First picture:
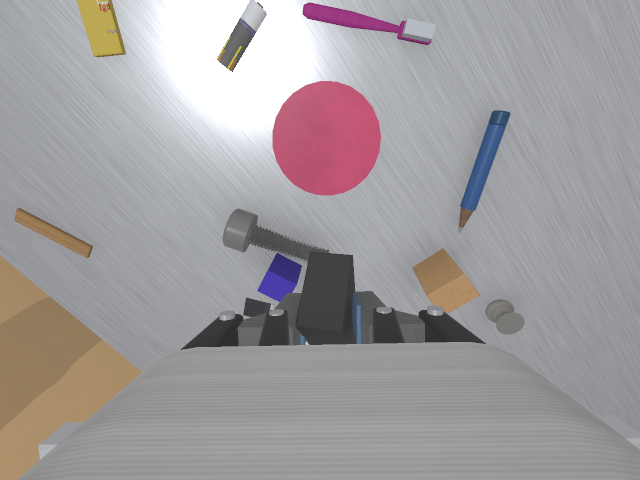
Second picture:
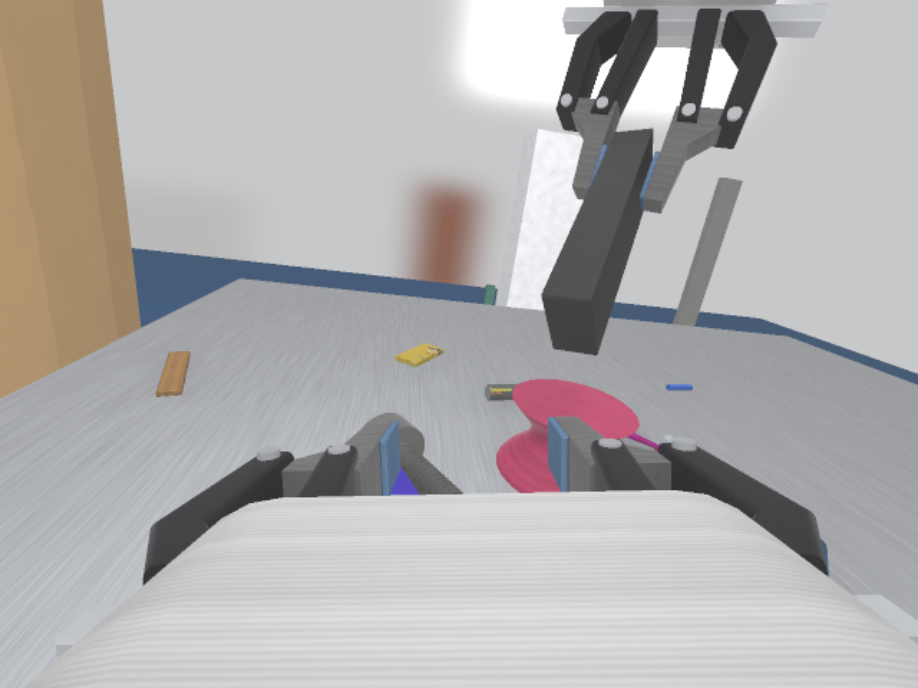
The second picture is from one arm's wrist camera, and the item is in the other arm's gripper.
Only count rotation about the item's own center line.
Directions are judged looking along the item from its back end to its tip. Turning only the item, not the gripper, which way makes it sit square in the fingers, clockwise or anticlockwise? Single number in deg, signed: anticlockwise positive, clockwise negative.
9.9

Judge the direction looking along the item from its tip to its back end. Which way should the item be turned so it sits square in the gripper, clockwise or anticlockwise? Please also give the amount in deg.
9.9° clockwise

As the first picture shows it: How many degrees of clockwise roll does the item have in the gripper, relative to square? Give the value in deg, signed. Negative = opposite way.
9.9

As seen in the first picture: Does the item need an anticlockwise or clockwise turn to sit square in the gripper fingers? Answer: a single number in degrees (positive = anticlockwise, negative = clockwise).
9.9
